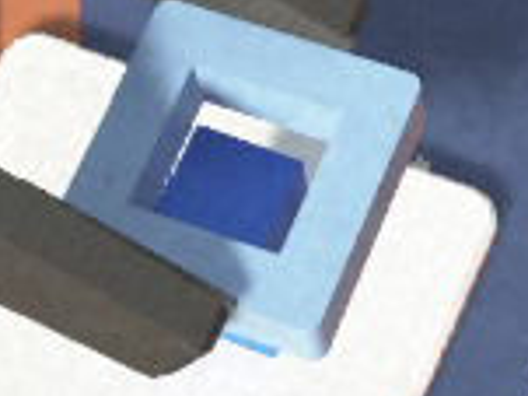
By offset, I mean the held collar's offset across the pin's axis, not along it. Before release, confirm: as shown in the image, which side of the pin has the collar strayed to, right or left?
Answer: Right
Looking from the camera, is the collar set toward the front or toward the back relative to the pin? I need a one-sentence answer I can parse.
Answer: It is set toward the front.
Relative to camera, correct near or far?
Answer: Far
